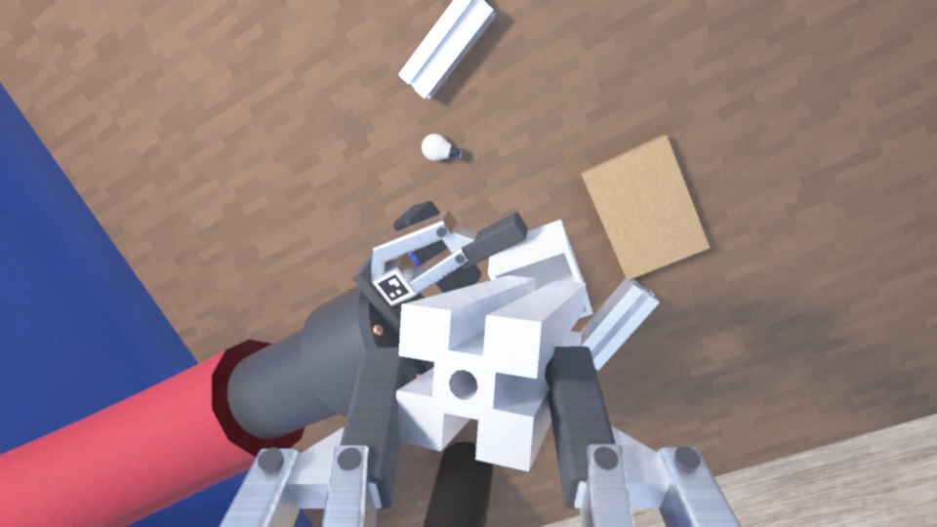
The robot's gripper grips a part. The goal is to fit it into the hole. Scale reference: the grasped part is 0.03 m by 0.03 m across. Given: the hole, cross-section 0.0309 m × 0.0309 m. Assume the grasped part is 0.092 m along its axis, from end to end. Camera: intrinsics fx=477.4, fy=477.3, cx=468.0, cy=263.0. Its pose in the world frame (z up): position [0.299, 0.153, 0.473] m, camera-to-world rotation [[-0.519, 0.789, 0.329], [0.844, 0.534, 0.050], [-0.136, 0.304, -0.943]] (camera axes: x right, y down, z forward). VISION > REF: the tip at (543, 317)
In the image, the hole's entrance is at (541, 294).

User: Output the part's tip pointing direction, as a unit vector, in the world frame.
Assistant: [0.11, 0.30, -0.95]
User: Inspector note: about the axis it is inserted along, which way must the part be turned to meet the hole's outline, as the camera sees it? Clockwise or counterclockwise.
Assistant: counterclockwise
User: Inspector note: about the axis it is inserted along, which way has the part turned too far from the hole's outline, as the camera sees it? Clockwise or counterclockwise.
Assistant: clockwise
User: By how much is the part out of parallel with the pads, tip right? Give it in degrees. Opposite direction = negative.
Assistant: +18
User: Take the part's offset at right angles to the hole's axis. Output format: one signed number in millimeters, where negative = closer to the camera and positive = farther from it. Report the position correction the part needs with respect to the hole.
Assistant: 2.2
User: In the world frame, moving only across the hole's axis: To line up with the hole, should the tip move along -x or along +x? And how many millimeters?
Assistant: +x, 1.4 mm
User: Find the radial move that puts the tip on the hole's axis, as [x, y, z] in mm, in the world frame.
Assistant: [1.4, 1.7, -0.4]
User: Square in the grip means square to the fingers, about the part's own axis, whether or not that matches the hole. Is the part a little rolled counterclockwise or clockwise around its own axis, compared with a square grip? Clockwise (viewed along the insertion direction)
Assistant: Clockwise
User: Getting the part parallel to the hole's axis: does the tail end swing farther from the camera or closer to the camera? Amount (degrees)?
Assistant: Farther, 26°
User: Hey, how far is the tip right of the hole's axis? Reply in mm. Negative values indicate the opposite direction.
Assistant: -0.4
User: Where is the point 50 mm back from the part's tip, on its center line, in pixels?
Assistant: (512, 343)
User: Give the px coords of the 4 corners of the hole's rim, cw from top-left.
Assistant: (494, 275), (564, 252), (587, 311), (520, 332)
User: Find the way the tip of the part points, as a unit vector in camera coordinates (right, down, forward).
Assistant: [0.33, -0.04, 0.94]
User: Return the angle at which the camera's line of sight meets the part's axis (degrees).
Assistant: 14°
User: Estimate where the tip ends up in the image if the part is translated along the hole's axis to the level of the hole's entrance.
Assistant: (539, 289)
